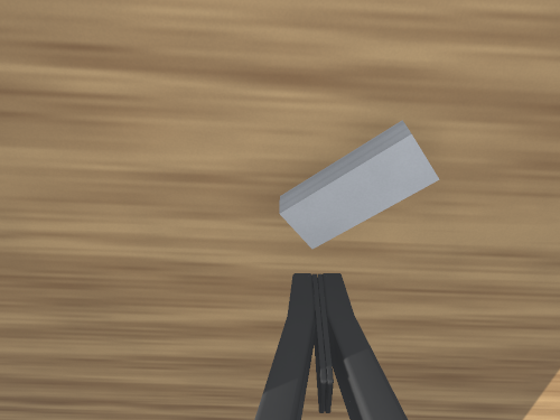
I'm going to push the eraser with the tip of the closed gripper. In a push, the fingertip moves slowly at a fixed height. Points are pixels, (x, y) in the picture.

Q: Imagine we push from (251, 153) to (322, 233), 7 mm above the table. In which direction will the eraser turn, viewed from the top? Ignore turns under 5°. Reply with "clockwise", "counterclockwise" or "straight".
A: counterclockwise
